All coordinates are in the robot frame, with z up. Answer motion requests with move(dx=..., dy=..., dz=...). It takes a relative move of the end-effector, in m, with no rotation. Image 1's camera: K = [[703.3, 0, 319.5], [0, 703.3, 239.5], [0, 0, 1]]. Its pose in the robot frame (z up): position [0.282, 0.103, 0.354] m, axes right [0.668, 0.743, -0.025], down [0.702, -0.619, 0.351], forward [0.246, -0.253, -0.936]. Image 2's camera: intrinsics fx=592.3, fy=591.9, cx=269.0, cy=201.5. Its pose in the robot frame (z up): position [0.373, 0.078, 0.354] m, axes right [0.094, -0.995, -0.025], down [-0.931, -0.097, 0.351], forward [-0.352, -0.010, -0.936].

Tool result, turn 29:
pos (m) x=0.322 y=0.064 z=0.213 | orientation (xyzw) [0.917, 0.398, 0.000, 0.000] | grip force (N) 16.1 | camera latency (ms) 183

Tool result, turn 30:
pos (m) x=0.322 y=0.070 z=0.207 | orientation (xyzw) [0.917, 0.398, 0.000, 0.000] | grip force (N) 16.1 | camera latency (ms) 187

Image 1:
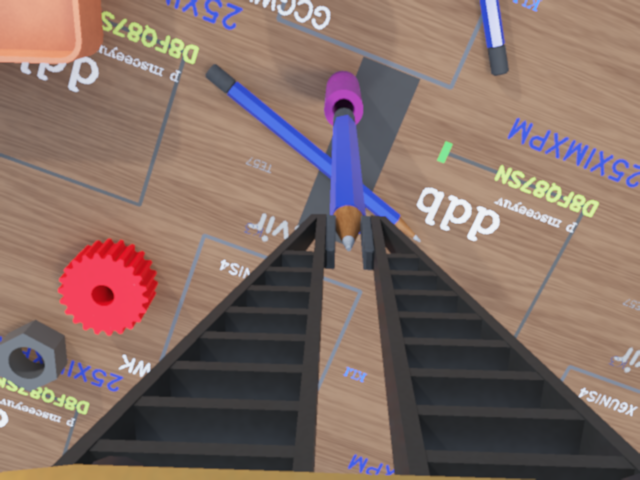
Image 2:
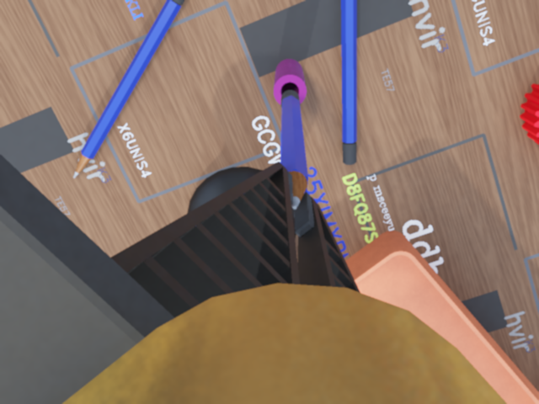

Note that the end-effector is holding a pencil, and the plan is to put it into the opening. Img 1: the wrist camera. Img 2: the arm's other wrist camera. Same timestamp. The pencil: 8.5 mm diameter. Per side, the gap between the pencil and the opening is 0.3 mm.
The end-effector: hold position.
move(dx=0.000, dy=0.000, dz=0.000)

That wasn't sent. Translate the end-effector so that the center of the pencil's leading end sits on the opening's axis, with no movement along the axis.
move(dx=0.000, dy=0.000, dz=0.000)
